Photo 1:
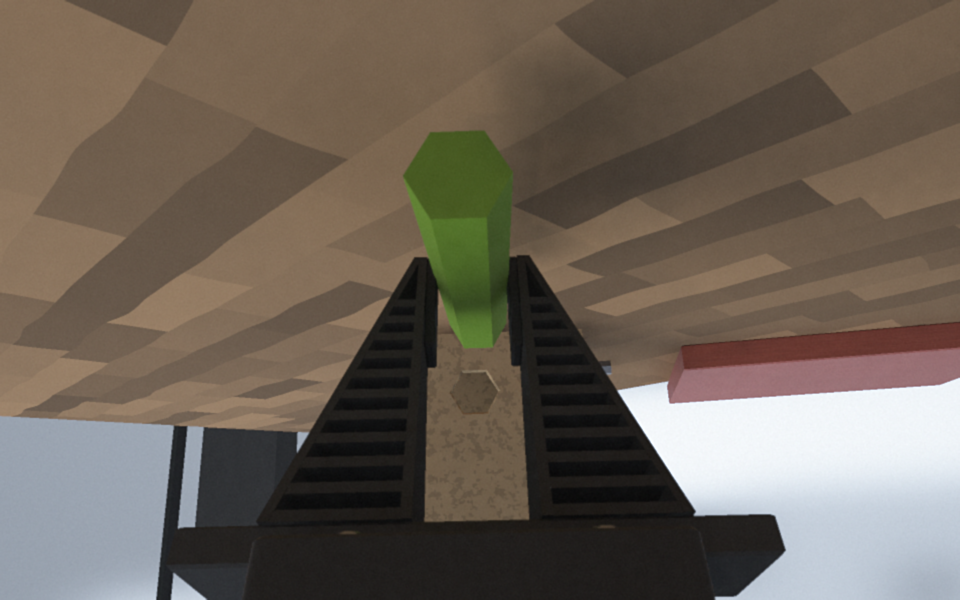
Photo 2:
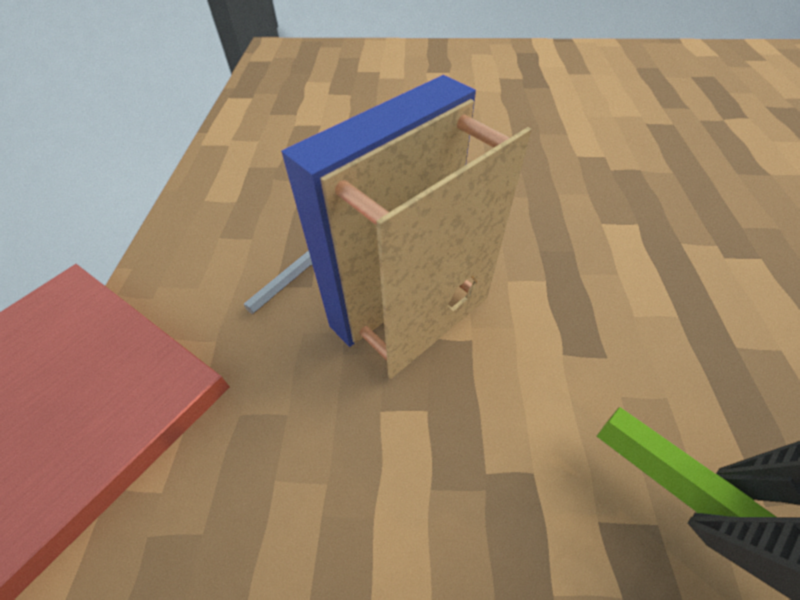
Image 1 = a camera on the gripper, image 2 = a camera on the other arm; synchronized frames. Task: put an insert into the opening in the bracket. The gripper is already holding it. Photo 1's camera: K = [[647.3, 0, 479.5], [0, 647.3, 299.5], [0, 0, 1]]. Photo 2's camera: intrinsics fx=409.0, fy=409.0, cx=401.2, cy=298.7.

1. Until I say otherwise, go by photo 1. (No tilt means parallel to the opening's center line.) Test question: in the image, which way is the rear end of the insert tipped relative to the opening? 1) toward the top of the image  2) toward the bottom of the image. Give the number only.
2
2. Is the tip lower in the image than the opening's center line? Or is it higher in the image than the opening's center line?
higher
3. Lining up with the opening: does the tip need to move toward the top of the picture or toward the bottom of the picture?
down
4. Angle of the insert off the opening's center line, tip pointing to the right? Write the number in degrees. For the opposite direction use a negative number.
2
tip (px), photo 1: (478, 323)
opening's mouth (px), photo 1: (474, 391)
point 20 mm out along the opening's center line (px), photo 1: (474, 382)
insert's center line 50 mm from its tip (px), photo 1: (470, 265)
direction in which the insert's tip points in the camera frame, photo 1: [0.03, 0.27, 0.96]
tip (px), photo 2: (607, 422)
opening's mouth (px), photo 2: (462, 293)
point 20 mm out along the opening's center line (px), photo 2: (499, 322)
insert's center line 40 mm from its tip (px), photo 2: (725, 507)
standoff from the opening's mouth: 72.5 mm
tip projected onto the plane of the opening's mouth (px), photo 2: (459, 304)
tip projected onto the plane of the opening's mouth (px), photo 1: (477, 375)
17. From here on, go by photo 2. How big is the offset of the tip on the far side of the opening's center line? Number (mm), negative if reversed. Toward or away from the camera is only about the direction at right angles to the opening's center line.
4.7
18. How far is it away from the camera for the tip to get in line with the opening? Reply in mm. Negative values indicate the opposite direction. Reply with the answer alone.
-4.7
